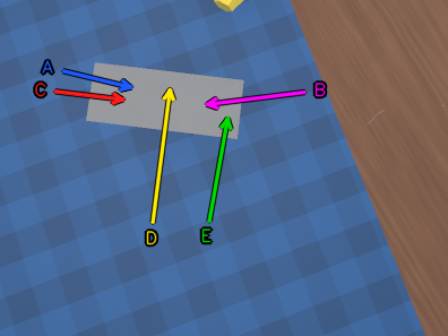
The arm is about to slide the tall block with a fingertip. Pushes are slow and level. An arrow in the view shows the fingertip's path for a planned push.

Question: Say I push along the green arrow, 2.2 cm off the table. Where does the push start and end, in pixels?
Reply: From [209, 220] to [227, 118]

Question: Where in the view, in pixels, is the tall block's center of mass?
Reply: [172, 105]

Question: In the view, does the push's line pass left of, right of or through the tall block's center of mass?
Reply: Right of it

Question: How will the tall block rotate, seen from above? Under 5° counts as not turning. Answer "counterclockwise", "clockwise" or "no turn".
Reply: counterclockwise
